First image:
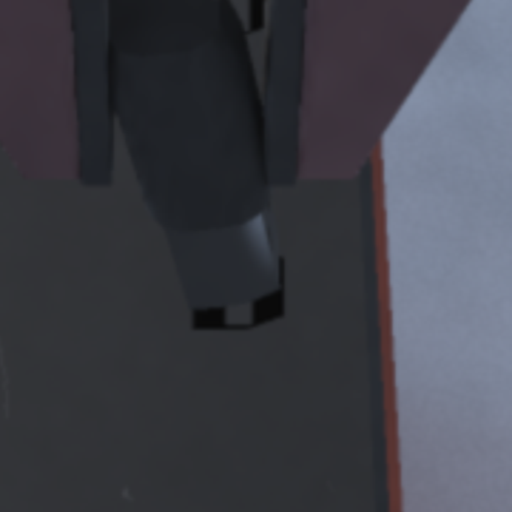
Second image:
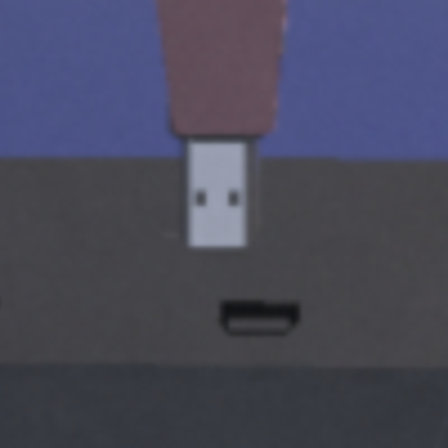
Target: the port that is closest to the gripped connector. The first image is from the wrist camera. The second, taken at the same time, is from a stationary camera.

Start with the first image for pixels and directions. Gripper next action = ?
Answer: Swing the gripped connector's top 7° right, pivoting on its tip. Move the gripped connector 4 mm to the far side. Then slide it straight in.

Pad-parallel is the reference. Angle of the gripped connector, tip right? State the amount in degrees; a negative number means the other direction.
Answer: 10
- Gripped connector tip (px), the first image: [234, 265]
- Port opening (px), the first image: [238, 287]
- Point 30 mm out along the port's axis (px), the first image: [227, 62]
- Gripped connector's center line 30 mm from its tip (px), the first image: [168, 27]
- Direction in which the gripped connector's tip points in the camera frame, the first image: [0.18, 0.62, 0.76]
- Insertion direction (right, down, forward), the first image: [0.06, 0.63, 0.78]
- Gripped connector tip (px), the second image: [218, 238]
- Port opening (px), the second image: [258, 318]
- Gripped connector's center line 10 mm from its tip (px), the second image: [219, 147]
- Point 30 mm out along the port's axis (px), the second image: [258, 58]
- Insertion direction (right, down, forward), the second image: [0.08, 0.84, 0.54]
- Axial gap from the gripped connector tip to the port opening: 9 mm
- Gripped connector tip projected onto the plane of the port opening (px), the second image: [219, 317]
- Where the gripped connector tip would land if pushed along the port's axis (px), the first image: [237, 328]

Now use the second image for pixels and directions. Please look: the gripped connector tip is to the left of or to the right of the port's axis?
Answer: Left
